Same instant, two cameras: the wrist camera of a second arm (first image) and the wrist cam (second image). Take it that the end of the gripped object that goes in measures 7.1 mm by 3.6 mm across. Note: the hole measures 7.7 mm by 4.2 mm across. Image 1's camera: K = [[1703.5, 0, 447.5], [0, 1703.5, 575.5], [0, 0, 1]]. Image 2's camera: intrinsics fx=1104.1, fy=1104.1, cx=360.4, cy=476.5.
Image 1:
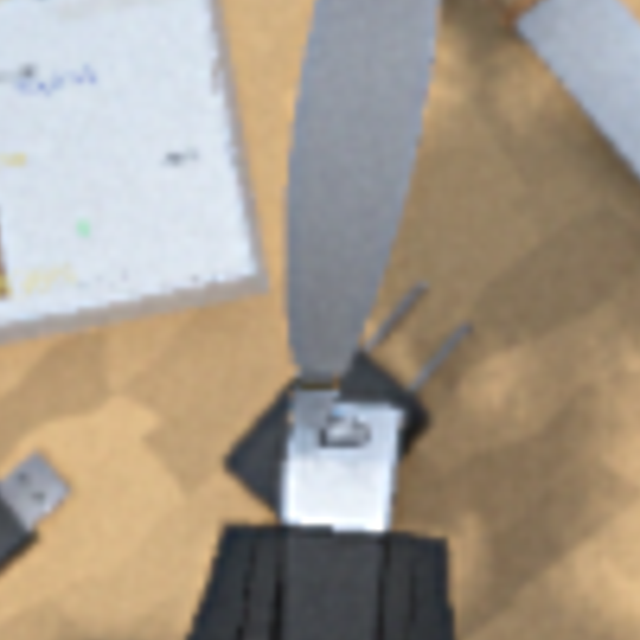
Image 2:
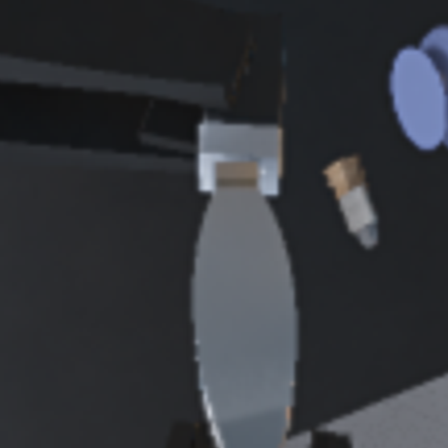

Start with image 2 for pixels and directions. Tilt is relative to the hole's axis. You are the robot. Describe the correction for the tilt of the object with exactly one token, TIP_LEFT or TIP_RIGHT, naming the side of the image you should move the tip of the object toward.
TIP_RIGHT
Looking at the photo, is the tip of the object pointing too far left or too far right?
It's pointing too far left.
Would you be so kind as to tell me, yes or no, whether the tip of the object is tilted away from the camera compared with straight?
No
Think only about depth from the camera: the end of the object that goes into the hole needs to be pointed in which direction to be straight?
Away from the camera
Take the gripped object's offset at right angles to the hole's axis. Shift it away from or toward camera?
Away
